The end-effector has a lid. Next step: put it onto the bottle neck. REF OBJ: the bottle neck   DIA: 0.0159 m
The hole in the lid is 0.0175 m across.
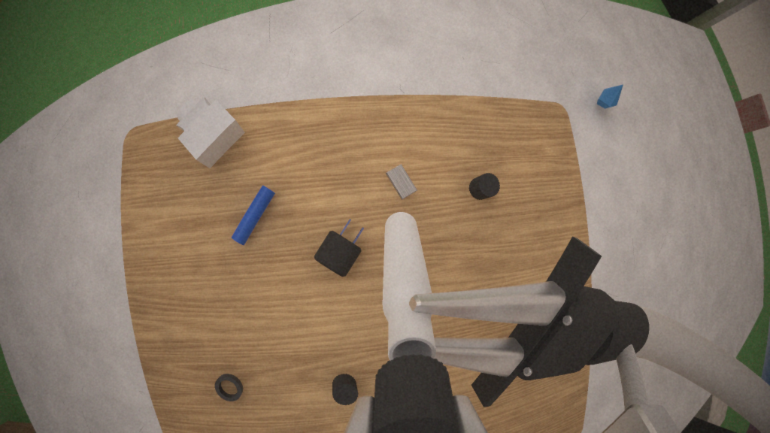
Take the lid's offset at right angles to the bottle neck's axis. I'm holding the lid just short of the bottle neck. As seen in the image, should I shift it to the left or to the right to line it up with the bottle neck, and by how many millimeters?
To the right, 1 mm

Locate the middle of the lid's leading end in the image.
[412, 379]

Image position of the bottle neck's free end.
[412, 354]

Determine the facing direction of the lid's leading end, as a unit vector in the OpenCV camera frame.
[0.01, -0.33, 0.94]

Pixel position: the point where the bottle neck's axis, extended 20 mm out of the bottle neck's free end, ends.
[416, 401]

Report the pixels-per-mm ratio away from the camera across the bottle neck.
2.1

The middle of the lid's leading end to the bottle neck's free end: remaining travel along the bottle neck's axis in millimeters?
11 mm

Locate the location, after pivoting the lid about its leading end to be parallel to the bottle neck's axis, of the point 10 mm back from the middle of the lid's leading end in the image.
[413, 405]

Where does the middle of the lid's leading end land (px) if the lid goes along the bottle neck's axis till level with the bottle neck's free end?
[410, 354]
